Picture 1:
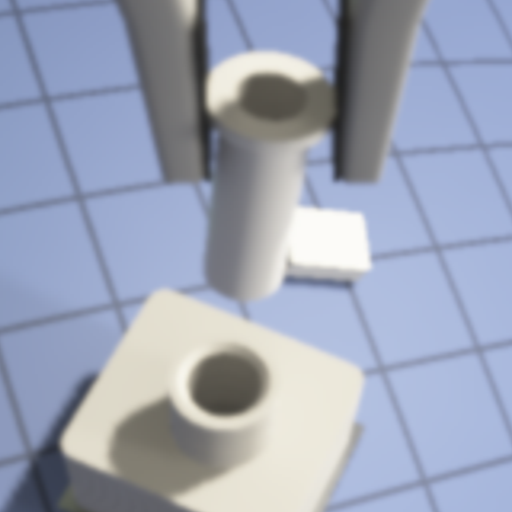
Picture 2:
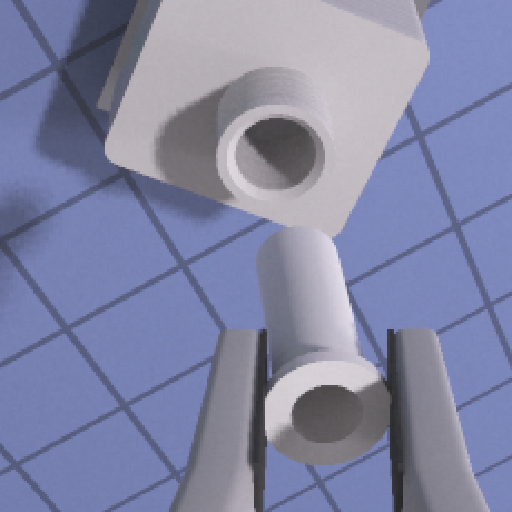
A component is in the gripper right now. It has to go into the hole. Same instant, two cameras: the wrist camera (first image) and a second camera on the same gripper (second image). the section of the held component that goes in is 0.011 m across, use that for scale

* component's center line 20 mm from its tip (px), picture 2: [313, 345]
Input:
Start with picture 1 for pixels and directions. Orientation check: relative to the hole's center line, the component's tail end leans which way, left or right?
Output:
right
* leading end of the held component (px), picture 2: [297, 261]
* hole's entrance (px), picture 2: [275, 158]
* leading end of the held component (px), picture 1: [242, 269]
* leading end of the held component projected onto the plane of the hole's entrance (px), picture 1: [236, 381]
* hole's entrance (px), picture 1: [224, 380]
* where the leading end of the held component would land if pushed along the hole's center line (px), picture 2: [288, 158]
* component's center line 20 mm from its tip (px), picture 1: [258, 174]
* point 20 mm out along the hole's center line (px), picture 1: [226, 310]
